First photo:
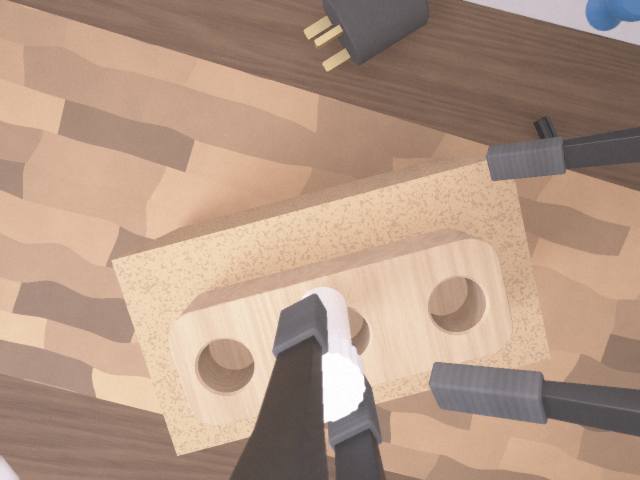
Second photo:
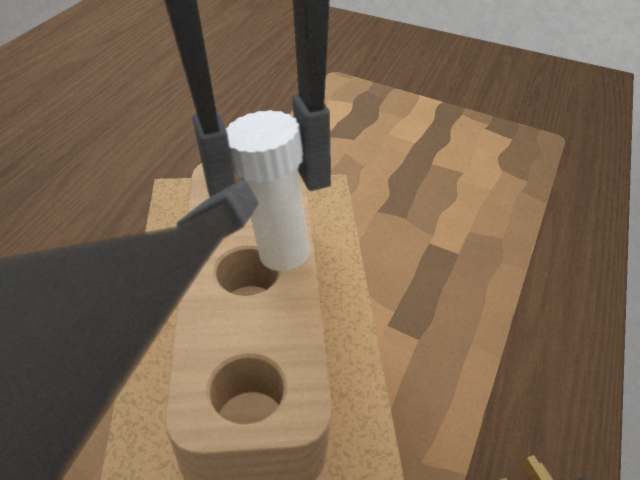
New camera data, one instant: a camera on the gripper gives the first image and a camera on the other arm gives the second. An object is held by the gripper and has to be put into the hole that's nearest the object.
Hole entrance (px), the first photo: [341, 336]
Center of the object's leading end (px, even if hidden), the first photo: [323, 308]
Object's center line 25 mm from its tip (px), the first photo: [323, 341]
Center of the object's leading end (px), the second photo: [285, 254]
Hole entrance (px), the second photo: [247, 269]
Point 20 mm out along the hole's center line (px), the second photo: [244, 229]
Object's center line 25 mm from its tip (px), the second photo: [274, 199]
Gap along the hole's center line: 3 mm
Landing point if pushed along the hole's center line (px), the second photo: [285, 259]
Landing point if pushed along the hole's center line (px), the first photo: [322, 305]
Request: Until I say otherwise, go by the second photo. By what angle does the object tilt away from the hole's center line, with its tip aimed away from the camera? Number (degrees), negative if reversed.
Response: -3.7
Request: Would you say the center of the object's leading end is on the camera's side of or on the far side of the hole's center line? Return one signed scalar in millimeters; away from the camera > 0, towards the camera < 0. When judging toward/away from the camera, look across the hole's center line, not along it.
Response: 4
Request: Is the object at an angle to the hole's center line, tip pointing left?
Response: No
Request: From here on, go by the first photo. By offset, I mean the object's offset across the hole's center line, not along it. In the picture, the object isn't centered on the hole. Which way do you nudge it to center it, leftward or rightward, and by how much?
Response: Rightward, 5 mm
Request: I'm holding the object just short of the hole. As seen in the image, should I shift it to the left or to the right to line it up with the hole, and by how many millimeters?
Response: To the right, 5 mm
